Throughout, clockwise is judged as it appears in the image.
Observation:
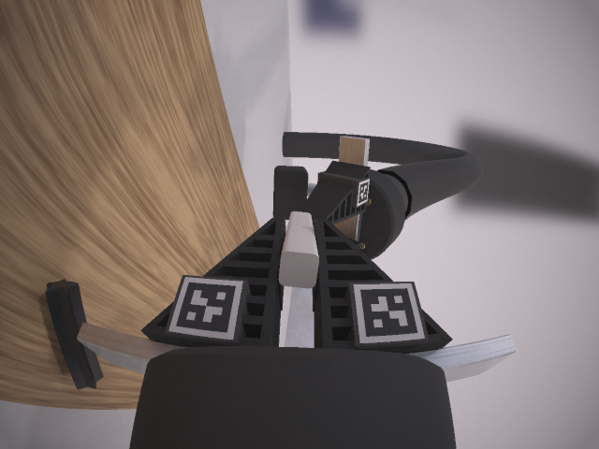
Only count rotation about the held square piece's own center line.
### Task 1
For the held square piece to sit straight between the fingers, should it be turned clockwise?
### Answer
No
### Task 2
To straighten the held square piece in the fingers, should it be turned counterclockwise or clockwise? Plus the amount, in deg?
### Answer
Counterclockwise, 5°
